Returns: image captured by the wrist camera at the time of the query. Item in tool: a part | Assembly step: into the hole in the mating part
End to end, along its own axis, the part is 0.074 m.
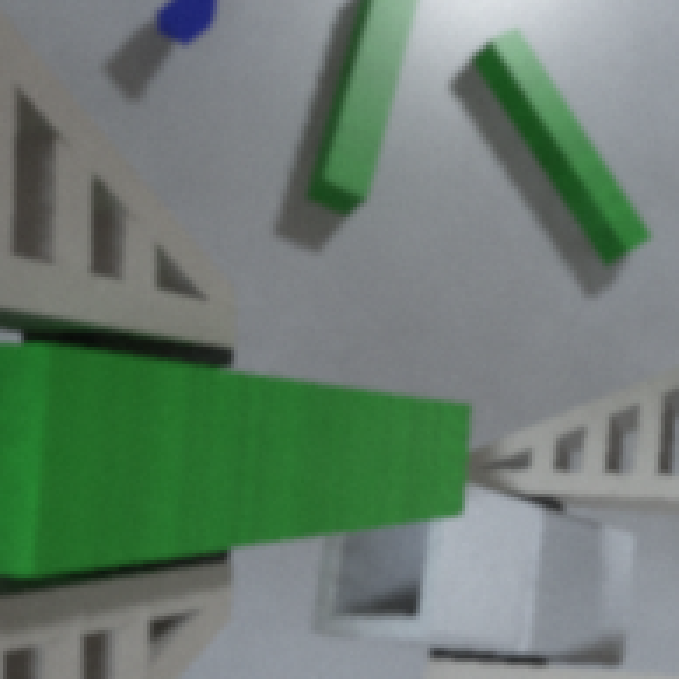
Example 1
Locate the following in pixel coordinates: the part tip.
(414, 456)
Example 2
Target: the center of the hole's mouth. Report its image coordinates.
(379, 555)
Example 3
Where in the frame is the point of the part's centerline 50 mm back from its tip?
(172, 454)
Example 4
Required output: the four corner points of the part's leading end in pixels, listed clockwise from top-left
(364, 397), (472, 404), (464, 515), (356, 507)
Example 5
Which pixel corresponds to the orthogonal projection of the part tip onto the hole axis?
(322, 543)
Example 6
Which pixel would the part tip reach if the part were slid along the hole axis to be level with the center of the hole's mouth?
(467, 473)
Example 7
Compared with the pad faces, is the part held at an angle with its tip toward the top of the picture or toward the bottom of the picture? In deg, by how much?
0.0°
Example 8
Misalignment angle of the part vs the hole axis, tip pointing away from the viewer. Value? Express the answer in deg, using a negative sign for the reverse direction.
25.8
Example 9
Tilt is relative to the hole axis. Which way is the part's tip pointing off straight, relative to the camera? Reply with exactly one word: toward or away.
away
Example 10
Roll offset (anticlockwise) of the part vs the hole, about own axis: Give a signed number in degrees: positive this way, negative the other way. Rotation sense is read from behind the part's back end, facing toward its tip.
-3.3
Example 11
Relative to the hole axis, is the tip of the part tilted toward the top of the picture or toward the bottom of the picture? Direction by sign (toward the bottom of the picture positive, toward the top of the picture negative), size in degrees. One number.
-7.2
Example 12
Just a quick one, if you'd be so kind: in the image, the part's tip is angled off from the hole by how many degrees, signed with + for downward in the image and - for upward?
-7.2°
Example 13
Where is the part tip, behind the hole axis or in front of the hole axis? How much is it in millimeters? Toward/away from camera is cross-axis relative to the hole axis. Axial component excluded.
in front, 10 mm
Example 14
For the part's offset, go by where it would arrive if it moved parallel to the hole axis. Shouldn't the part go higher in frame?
No
